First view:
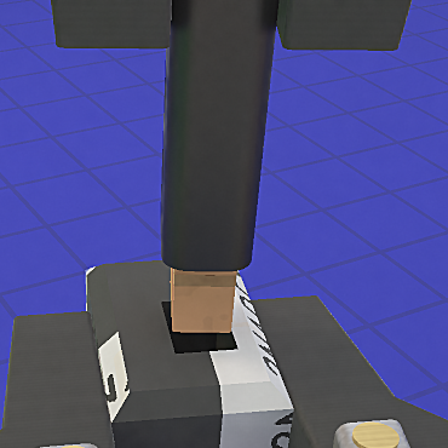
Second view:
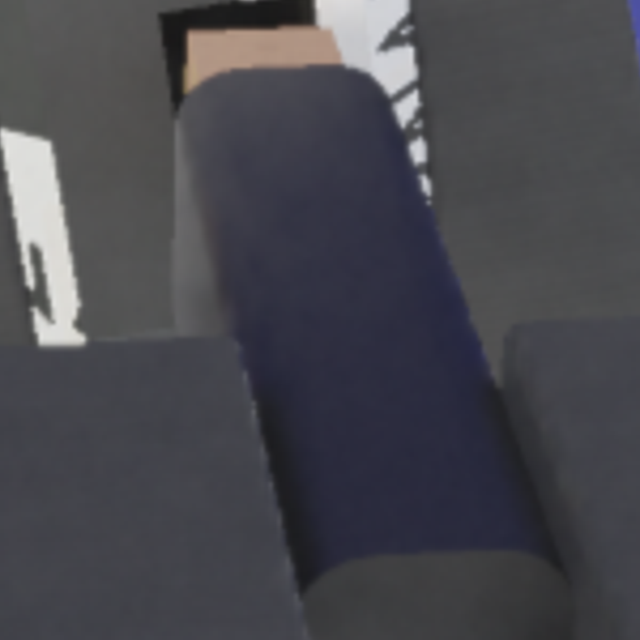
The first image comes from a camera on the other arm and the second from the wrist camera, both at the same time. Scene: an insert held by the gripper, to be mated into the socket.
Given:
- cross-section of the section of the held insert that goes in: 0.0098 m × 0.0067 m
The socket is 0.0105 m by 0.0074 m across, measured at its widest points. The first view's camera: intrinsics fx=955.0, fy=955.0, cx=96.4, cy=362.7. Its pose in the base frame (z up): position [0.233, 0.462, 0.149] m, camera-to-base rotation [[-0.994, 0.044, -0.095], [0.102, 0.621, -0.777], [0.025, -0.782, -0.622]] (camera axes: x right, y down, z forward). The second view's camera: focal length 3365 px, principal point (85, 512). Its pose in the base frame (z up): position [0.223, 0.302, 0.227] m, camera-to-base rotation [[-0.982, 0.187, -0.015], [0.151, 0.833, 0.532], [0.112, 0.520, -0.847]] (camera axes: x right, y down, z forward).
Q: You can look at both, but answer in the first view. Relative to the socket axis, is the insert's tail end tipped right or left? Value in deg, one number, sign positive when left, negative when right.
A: 0
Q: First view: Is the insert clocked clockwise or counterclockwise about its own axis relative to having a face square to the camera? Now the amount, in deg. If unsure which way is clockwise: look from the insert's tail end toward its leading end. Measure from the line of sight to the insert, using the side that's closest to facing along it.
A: counterclockwise, 5°
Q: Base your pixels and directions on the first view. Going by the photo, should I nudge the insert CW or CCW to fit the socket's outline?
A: Nudge it 8° CCW.
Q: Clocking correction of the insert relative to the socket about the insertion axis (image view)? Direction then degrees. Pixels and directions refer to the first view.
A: CCW 8 deg
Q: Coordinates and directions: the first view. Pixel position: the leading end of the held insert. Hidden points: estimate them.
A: (199, 308)
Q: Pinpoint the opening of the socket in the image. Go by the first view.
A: (198, 324)
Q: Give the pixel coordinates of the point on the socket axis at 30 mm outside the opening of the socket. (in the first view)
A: (214, 80)
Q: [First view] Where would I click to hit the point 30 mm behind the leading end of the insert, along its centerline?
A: (216, 58)
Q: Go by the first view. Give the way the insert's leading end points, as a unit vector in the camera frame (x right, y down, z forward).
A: [0.01, 0.78, 0.62]
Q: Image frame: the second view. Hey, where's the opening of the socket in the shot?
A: (250, 101)
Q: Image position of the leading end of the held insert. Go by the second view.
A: (256, 122)
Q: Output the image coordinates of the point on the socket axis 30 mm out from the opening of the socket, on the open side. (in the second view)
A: (338, 416)
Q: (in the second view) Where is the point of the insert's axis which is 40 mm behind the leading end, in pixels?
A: (386, 584)
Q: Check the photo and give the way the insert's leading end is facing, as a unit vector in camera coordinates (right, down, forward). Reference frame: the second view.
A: [-0.08, -0.52, 0.85]
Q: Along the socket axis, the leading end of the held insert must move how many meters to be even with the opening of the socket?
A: 0.002 m
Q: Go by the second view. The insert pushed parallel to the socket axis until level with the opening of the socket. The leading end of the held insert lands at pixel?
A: (250, 101)
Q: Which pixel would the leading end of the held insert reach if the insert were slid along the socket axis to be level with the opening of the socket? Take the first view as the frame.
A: (198, 324)
